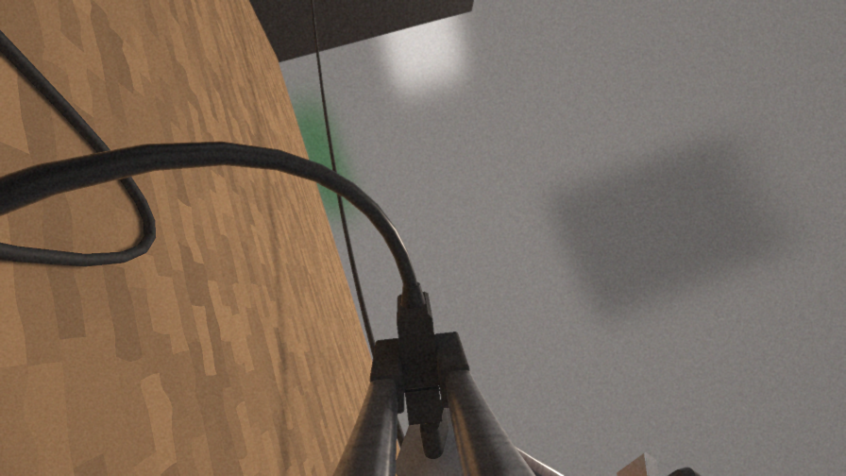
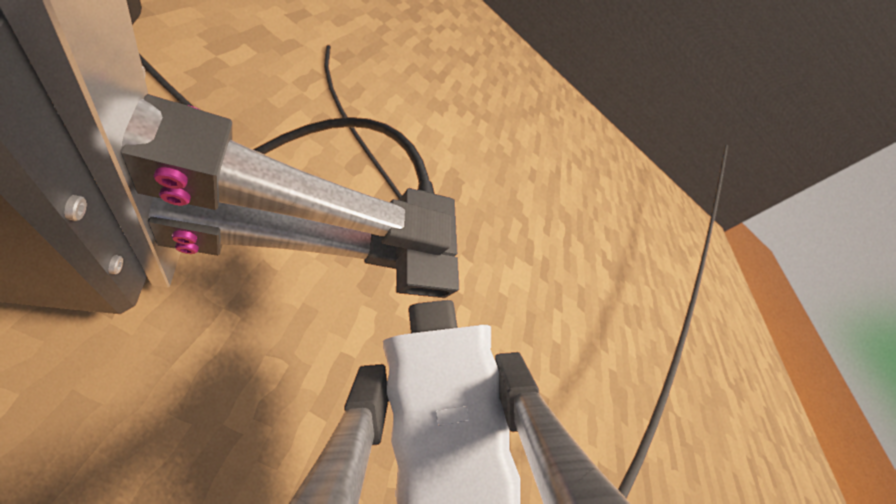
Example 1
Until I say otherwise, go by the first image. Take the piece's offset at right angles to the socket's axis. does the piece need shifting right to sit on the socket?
no
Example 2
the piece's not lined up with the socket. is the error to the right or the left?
to the right
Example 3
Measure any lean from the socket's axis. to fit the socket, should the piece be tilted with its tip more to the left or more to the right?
right
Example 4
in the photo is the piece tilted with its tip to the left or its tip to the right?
left
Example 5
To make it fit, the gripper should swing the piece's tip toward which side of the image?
Right
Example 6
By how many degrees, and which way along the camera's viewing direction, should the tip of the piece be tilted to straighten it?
5.6° away from the camera
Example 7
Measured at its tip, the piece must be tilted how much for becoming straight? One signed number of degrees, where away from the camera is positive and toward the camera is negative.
+5.6°
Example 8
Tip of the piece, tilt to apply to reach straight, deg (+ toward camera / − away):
-5.6°
